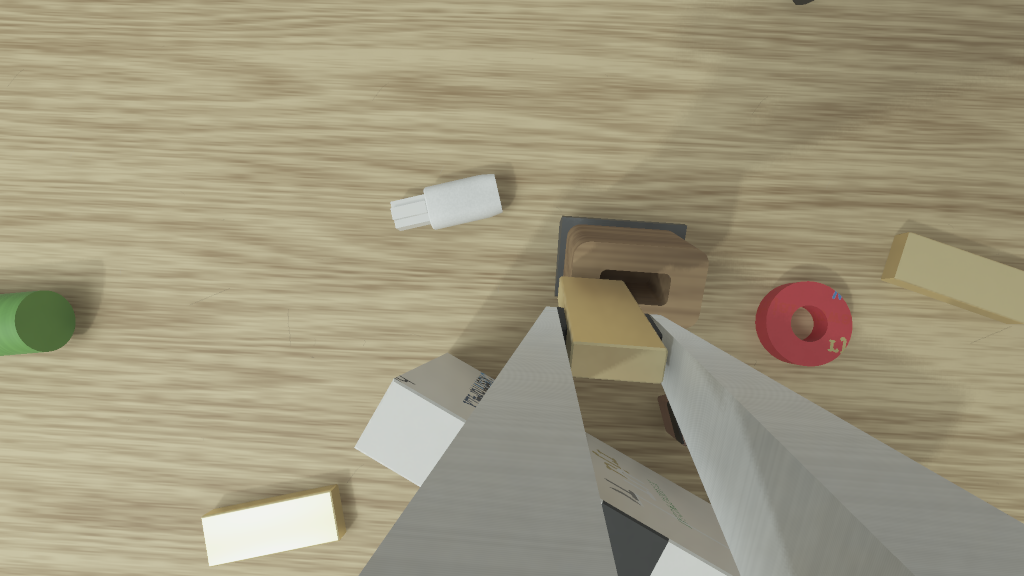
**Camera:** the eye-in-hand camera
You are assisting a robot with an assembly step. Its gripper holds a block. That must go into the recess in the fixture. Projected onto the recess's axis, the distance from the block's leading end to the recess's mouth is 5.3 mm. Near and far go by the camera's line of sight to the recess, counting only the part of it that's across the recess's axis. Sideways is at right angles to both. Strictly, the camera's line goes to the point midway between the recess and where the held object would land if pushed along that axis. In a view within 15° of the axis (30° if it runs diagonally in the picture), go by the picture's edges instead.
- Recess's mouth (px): (634, 287)
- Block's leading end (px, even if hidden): (590, 290)
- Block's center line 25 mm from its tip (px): (600, 316)
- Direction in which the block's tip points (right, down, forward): [0.05, -0.29, 0.96]
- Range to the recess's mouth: 16.8 cm
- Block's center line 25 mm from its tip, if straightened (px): (600, 316)
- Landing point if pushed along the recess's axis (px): (588, 286)
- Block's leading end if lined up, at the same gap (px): (637, 292)
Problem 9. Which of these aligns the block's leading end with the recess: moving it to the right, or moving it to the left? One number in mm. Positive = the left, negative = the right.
-13.0
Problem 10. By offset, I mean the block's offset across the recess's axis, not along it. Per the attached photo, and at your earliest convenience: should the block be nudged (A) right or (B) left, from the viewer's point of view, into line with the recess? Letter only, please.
A
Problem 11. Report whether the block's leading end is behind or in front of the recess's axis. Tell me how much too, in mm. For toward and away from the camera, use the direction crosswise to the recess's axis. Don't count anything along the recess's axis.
7.9 mm in front
